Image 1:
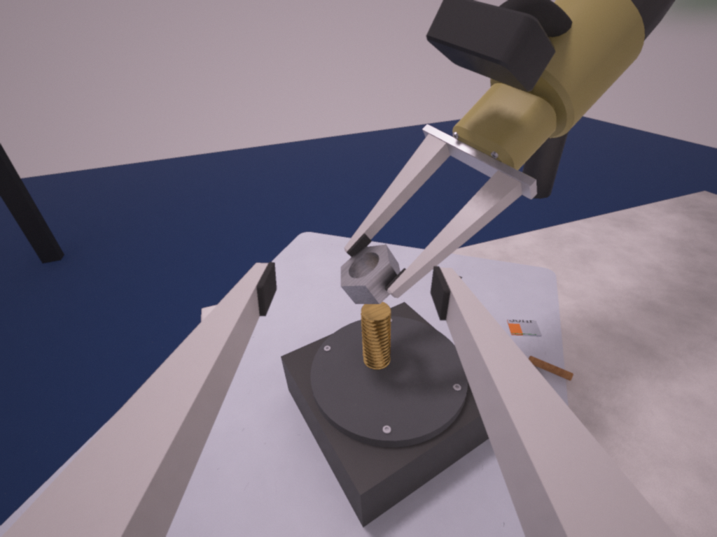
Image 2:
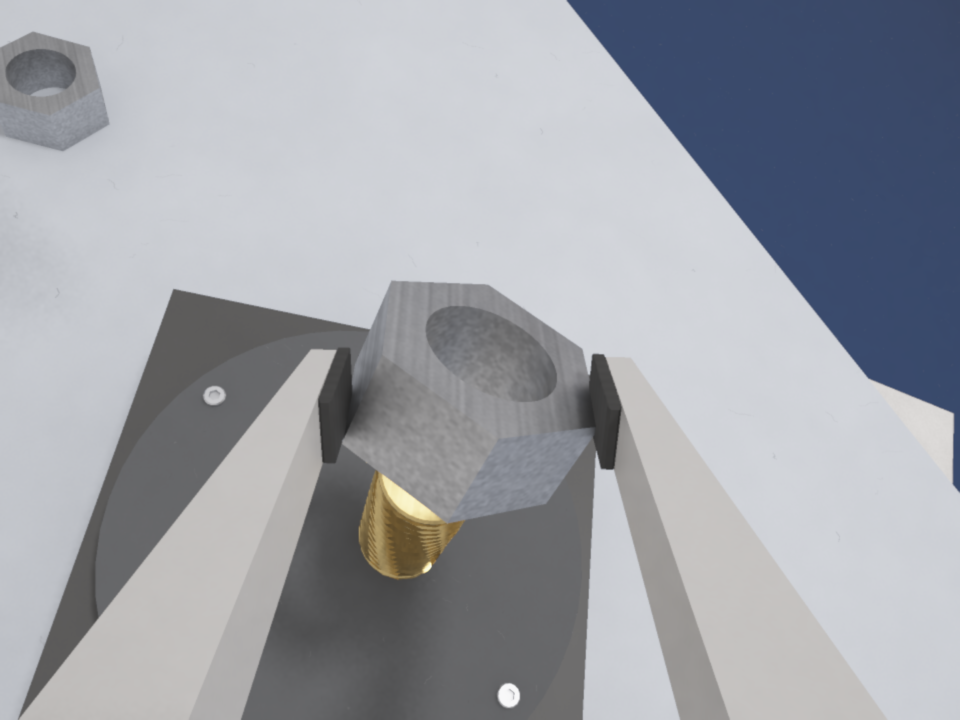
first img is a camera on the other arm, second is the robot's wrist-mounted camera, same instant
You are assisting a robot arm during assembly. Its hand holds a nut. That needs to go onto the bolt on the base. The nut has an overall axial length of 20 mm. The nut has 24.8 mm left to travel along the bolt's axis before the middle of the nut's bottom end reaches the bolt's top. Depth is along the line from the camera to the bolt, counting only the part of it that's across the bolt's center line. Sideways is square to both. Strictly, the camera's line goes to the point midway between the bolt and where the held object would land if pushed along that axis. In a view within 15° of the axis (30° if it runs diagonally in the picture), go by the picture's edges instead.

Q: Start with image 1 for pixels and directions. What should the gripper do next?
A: Swing the nut's back end 28° right and 6° away from the camera, pivoting on its leading end. Move the nut 1.6 mm left. Then push it straight on.

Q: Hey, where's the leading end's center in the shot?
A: (377, 283)

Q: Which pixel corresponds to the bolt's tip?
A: (375, 309)

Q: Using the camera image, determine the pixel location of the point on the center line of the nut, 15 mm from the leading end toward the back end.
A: (367, 270)

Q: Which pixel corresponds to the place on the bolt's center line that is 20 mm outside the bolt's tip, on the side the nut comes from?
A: (375, 288)

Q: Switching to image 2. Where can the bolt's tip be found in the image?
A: (432, 470)

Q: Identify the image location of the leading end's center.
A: (447, 433)

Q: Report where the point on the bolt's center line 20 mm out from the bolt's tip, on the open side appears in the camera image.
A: (448, 437)

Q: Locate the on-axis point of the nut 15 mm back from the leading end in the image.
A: (480, 374)

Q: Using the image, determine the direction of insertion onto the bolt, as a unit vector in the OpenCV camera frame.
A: [-0.21, 0.44, 0.87]

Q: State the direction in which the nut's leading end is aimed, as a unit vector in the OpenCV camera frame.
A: [-0.40, 0.74, 0.54]

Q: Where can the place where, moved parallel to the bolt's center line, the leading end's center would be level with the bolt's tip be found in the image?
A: (427, 475)

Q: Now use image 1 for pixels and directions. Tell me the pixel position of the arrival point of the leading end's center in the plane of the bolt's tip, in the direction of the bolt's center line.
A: (377, 309)
